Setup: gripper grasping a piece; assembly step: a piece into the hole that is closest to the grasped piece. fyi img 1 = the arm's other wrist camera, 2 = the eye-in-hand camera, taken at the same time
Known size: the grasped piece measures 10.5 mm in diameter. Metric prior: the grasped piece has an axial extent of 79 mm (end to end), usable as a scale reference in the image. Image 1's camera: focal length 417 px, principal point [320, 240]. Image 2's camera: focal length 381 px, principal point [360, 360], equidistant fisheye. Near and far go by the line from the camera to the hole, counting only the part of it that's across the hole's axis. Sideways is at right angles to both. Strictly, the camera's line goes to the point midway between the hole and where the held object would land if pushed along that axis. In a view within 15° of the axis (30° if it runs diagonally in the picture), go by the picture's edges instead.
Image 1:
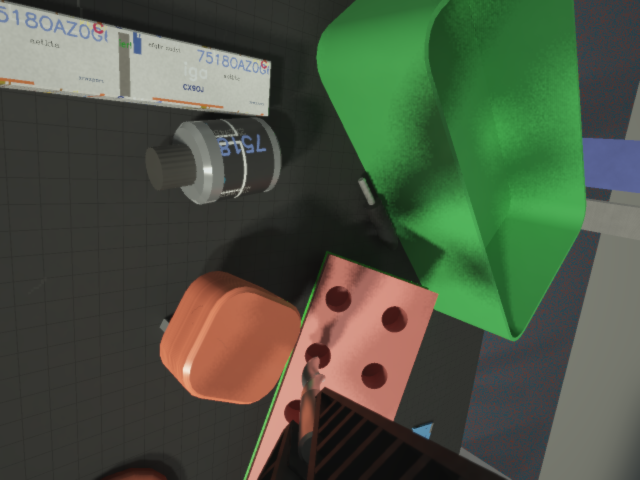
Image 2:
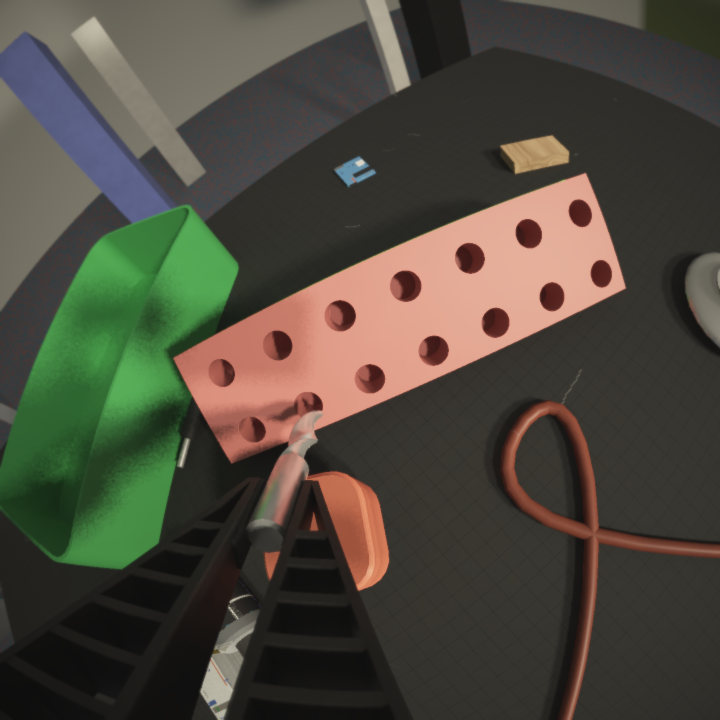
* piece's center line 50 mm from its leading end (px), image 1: [314, 409]
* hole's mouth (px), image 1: [317, 355]
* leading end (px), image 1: [313, 366]
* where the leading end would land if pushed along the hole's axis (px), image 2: [315, 406]
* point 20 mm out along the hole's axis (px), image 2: [300, 422]
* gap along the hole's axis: 1.17 cm
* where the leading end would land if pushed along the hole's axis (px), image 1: [312, 359]
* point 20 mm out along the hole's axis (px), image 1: [319, 367]
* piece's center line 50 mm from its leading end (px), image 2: [288, 477]
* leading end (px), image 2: [311, 416]
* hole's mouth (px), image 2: [308, 405]
